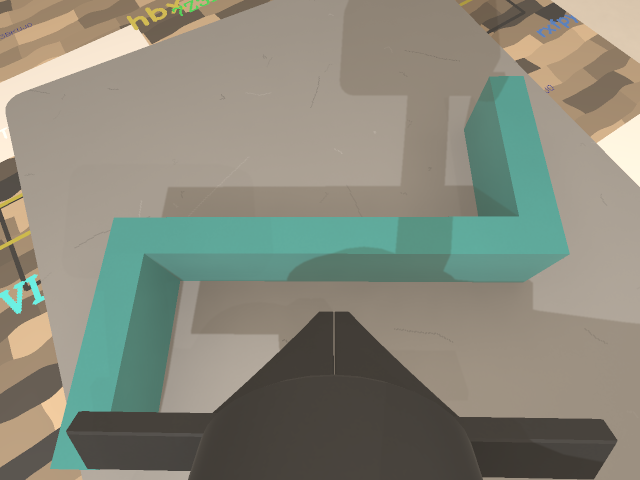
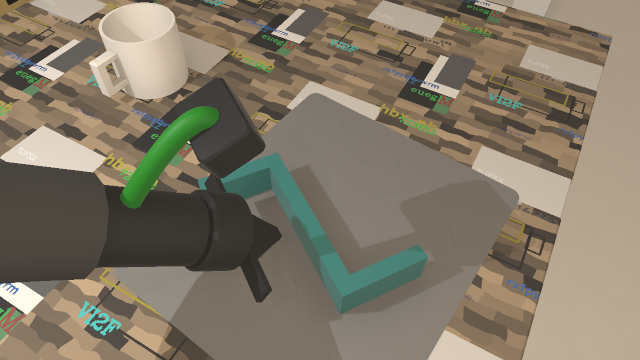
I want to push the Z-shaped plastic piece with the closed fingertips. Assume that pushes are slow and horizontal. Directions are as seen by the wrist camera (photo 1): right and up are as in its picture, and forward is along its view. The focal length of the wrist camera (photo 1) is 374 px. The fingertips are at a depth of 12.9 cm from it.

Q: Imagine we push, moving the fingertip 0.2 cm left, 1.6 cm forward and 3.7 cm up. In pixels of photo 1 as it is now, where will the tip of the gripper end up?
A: [326, 211]

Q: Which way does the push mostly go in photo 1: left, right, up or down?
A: up

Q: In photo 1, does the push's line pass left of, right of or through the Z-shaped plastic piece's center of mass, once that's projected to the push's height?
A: Through it

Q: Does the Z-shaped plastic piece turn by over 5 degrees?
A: No
